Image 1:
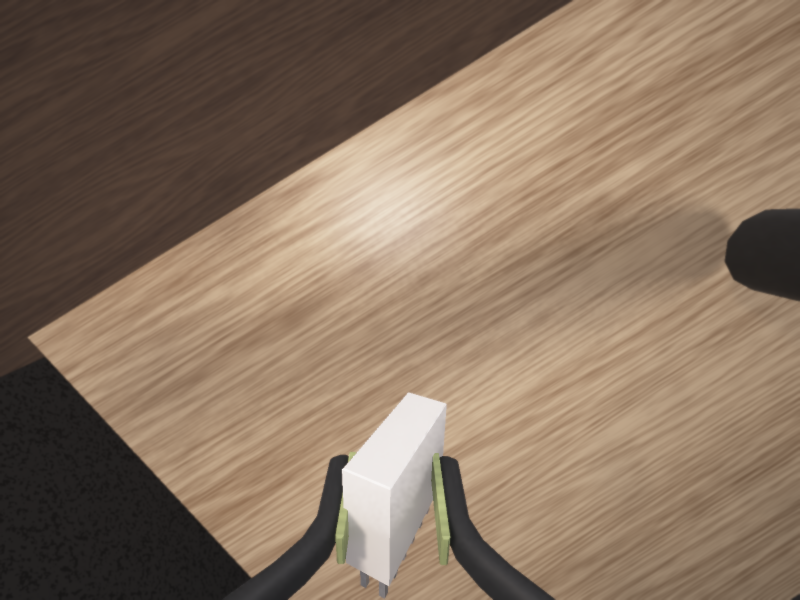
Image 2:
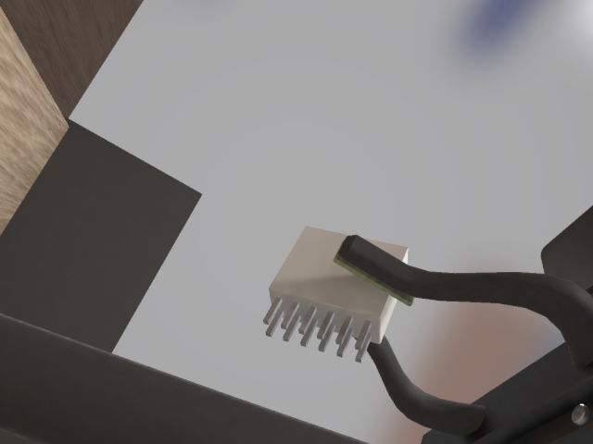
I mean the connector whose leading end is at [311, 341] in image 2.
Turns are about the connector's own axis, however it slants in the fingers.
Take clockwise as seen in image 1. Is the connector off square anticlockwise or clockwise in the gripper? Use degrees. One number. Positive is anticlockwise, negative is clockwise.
-27

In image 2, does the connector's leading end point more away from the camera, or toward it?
toward
